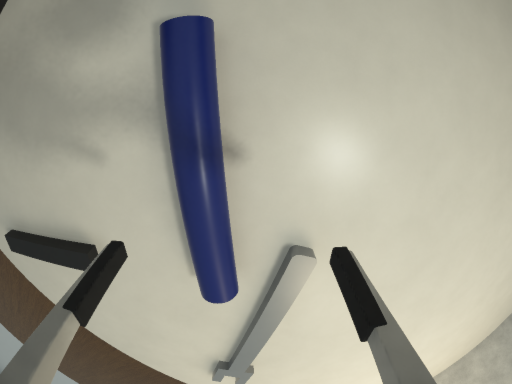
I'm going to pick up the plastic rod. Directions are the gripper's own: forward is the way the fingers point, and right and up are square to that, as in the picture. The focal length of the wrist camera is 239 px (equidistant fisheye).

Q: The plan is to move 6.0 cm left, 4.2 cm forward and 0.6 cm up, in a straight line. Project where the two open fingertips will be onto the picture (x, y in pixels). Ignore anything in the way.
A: (77, 196) and (204, 199)

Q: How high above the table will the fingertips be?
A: 4.7 cm

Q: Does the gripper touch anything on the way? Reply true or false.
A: false

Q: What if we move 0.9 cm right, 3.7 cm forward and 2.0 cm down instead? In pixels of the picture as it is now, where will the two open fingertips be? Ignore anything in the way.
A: (172, 241) and (320, 243)

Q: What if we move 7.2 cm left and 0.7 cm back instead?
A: (22, 240) and (155, 262)

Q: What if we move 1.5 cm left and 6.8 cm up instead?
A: (70, 93) and (313, 78)
